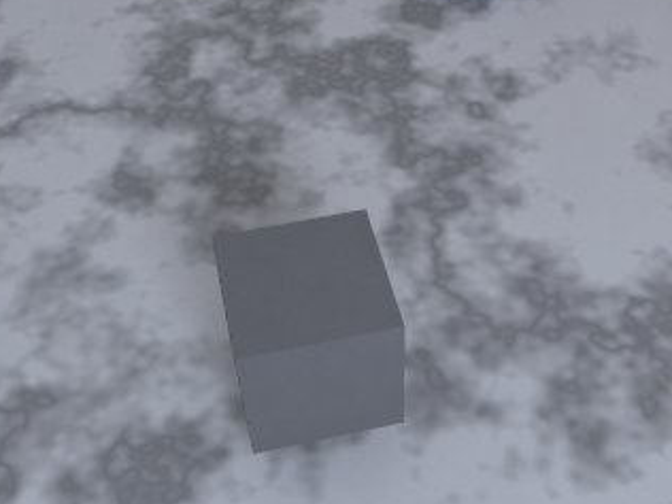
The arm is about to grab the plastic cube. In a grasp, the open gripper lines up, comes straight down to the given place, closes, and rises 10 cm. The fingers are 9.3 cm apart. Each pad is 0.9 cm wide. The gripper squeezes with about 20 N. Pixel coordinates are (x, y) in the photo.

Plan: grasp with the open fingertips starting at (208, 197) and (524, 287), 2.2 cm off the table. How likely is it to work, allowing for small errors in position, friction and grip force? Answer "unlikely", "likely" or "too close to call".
unlikely
